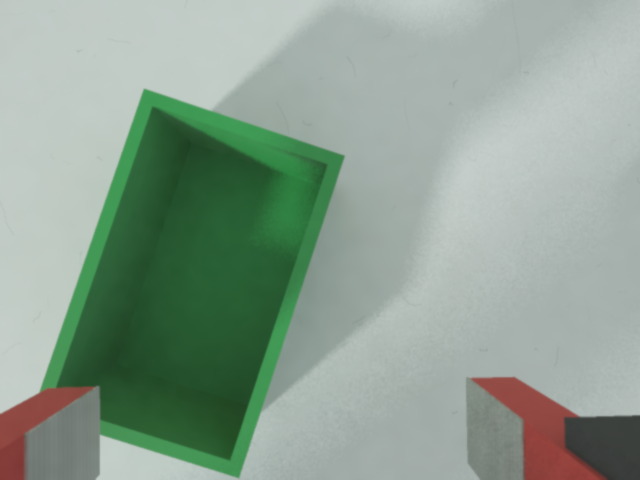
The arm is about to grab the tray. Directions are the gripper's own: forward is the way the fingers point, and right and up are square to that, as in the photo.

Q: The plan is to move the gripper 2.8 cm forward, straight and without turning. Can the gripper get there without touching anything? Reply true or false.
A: false

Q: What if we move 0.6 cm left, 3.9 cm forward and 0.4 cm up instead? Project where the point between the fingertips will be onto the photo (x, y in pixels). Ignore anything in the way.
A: (272, 372)

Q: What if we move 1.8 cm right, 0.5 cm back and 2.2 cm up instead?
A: (355, 342)

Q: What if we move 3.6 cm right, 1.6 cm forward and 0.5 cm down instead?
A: (406, 417)

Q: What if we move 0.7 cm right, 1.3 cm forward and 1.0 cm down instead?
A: (311, 440)

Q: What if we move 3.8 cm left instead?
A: (138, 429)
